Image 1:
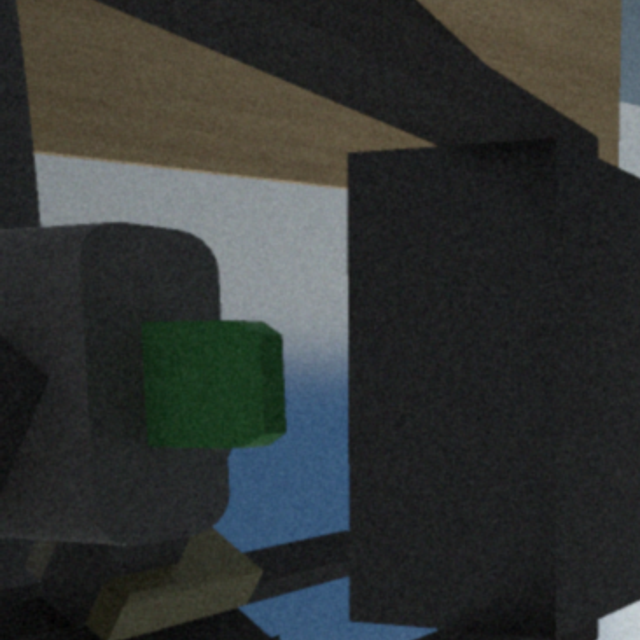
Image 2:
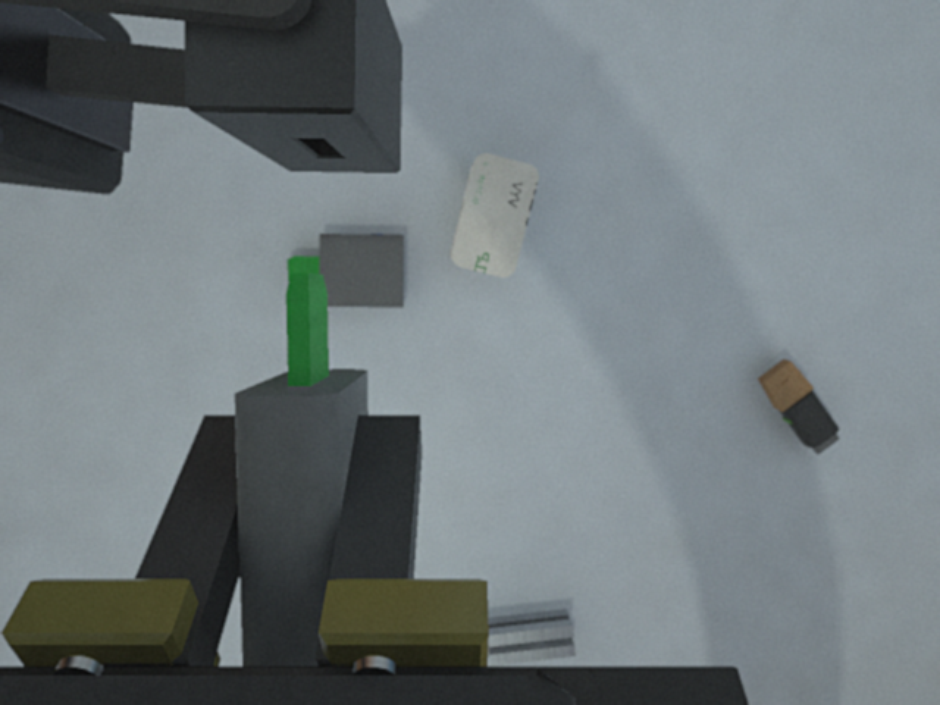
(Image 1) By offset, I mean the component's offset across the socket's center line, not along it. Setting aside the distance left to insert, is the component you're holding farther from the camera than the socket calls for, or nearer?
Nearer

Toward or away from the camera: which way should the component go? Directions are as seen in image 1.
Away from the camera

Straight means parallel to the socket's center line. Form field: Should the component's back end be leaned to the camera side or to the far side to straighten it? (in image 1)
The back end should be leaned 2° to the camera side.

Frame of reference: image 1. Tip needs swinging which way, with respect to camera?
Away from the camera.

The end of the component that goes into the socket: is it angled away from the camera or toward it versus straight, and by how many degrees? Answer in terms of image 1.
Toward the camera, 2°
